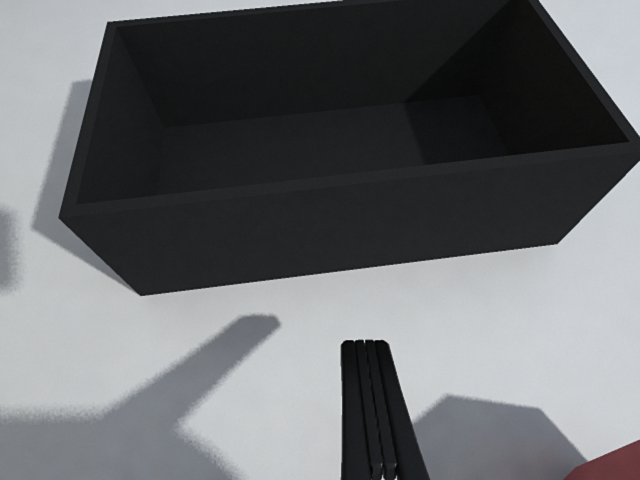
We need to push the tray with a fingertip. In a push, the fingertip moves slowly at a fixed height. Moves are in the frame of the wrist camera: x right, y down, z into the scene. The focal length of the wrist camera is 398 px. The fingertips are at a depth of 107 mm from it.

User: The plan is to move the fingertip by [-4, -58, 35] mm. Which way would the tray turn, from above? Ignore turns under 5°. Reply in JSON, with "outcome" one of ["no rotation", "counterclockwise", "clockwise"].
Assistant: {"outcome": "no rotation"}

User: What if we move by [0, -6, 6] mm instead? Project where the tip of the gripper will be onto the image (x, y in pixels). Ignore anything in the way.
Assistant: [361, 319]

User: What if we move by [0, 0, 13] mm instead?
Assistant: [358, 333]

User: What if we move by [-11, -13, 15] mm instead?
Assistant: [323, 290]
